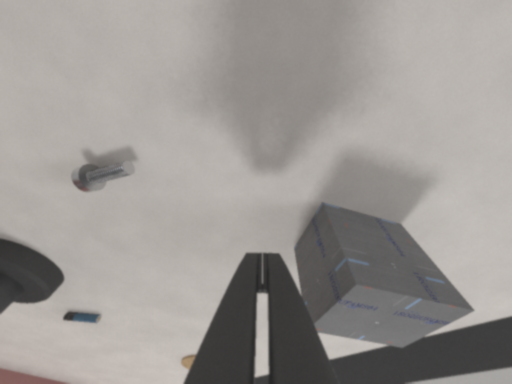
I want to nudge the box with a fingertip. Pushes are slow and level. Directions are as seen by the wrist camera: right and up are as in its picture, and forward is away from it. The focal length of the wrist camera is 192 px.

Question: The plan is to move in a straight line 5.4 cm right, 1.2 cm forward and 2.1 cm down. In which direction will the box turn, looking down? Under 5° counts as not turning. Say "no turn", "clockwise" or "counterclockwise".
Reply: no turn
